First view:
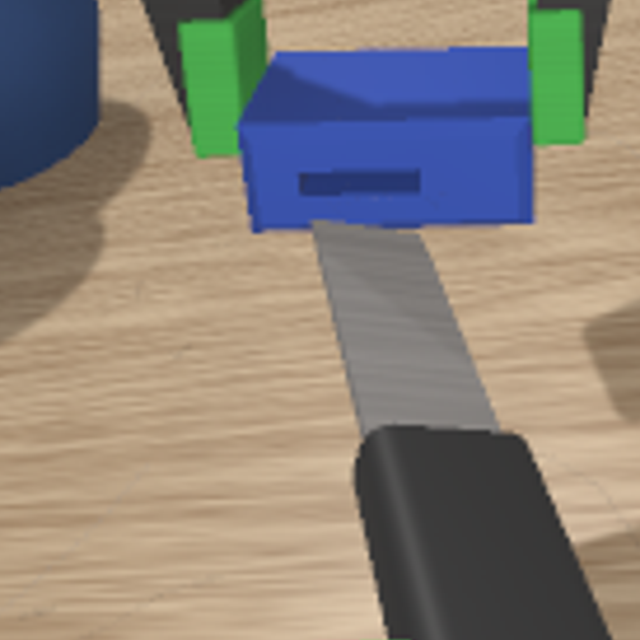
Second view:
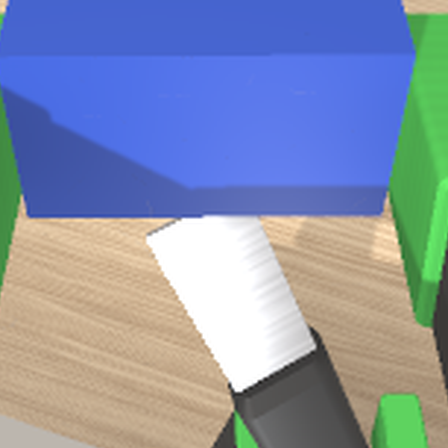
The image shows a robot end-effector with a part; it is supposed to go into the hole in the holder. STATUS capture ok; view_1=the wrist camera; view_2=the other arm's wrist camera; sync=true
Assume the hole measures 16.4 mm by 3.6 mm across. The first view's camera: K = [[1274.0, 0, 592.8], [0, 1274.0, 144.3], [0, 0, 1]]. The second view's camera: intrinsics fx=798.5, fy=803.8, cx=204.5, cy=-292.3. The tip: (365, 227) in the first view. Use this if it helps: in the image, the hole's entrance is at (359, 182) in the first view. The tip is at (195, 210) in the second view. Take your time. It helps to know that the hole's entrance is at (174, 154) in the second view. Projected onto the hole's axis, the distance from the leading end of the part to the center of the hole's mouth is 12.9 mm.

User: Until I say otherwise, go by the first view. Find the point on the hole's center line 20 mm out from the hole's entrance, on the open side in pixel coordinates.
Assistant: (338, 255)

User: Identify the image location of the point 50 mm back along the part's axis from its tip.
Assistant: (444, 469)

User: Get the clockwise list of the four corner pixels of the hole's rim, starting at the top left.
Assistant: (297, 172), (419, 169), (420, 192), (300, 196)

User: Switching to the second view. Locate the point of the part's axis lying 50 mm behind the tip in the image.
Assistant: (279, 373)

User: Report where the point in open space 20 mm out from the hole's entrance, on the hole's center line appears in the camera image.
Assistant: (177, 240)

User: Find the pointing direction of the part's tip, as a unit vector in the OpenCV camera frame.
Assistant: [-0.27, -0.83, -0.49]

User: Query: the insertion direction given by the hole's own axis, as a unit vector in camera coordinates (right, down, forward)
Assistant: [0.00, -0.86, -0.51]

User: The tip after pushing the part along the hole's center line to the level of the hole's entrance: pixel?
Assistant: (194, 153)

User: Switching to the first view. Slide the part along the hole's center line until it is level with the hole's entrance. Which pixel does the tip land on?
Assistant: (377, 183)

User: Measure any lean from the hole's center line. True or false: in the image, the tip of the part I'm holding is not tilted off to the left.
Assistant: False

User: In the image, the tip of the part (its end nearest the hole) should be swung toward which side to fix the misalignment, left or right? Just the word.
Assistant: right

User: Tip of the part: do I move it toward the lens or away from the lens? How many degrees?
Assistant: Toward the lens, 5.1°

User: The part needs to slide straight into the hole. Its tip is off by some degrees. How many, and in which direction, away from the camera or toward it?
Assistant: 5.1 degrees, away from the camera.

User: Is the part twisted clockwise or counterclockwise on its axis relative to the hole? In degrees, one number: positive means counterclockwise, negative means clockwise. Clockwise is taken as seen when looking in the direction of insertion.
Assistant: -18.3

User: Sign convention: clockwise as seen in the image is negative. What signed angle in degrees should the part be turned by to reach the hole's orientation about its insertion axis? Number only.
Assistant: 18.3
